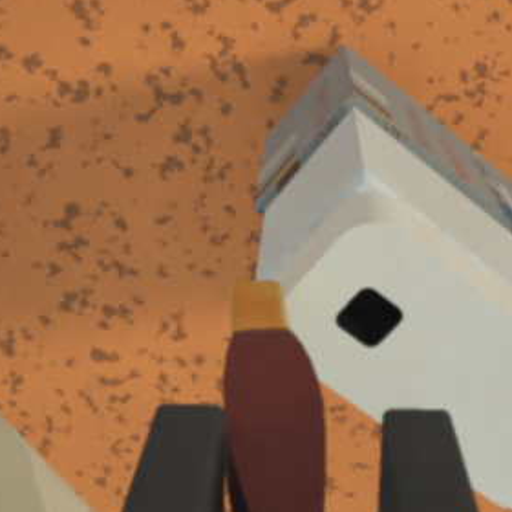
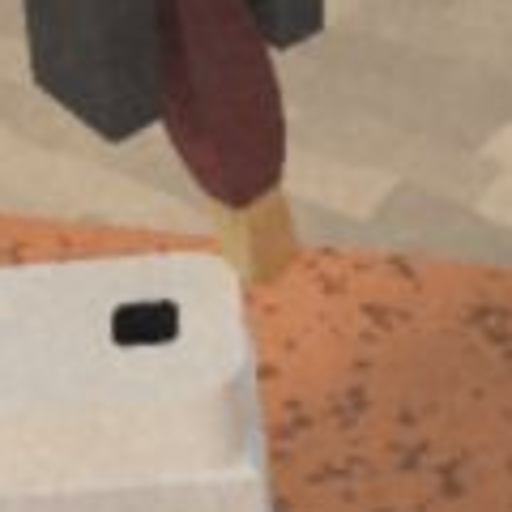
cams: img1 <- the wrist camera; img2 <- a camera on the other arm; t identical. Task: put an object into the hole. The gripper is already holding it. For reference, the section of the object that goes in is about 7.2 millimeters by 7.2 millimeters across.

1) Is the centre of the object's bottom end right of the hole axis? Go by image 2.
yes
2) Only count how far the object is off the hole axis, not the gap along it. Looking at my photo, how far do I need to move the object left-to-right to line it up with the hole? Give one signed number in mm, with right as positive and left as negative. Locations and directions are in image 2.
-14.5 mm
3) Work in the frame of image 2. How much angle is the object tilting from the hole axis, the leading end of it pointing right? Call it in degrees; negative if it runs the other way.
+7.5
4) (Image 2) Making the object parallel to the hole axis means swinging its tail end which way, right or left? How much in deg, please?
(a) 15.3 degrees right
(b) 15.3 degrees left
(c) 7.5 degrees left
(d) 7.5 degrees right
d
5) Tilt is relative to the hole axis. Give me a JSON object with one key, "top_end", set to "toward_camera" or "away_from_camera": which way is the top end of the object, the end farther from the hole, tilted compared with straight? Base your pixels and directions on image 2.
{"top_end": "toward_camera"}
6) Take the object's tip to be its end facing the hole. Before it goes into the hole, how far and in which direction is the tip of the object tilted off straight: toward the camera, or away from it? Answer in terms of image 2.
2.4° away from the camera
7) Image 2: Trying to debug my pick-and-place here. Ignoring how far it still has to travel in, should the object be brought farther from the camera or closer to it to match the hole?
Closer
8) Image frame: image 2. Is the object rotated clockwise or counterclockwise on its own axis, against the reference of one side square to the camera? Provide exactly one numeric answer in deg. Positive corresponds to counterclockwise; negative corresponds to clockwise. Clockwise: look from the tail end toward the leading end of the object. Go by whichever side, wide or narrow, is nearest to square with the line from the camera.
+30.3
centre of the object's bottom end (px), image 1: (255, 302)
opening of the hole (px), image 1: (369, 317)
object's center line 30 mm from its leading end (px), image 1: (274, 450)
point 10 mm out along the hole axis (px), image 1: (373, 356)
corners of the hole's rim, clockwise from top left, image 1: (366, 284), (407, 314), (372, 350), (331, 321)
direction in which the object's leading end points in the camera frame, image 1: [-0.12, -0.41, 0.90]
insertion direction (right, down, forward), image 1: [0.01, -0.37, 0.93]
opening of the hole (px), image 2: (145, 323)
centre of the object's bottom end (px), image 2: (264, 261)
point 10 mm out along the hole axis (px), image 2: (135, 255)
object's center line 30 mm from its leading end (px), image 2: (206, 61)
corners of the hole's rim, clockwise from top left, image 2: (113, 304), (177, 299), (178, 342), (112, 347)
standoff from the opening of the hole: 1.4 mm
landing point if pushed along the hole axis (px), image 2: (265, 270)
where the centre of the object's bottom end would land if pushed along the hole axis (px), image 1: (256, 297)
